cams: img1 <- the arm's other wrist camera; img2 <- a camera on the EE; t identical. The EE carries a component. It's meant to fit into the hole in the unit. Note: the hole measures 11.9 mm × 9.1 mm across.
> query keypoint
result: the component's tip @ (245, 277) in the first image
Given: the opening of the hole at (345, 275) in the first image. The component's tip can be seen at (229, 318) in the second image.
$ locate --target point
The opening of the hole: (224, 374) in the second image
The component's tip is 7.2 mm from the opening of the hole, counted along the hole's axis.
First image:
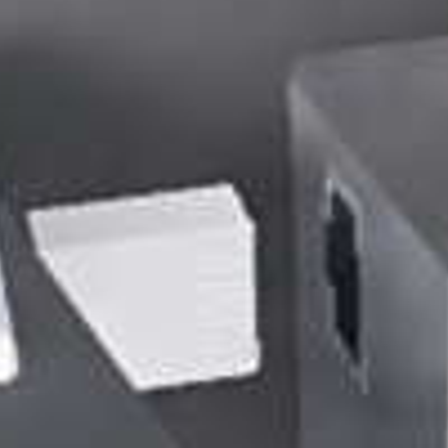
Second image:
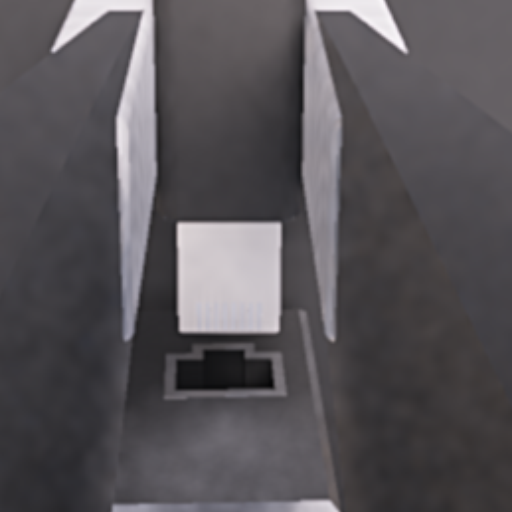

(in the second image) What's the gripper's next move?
Move the component 0.6 mm left and 0.8 mm towards the camera. Then push it straight in.

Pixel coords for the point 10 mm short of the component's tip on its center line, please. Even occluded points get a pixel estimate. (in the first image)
(106, 297)

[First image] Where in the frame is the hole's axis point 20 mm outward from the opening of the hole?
(68, 314)

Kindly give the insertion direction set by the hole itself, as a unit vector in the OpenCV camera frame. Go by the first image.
[0.99, -0.12, -0.04]

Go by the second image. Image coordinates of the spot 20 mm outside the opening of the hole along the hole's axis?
(224, 223)

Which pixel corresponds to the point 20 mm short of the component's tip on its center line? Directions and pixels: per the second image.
(229, 163)

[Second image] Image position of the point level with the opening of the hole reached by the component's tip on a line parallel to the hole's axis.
(229, 370)

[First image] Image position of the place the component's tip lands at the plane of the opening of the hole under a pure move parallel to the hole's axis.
(342, 263)

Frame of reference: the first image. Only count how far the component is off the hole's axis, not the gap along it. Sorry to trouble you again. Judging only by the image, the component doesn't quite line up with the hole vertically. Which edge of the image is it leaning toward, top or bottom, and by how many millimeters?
Top, 0.9 mm

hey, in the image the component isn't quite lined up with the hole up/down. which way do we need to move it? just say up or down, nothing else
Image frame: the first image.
down
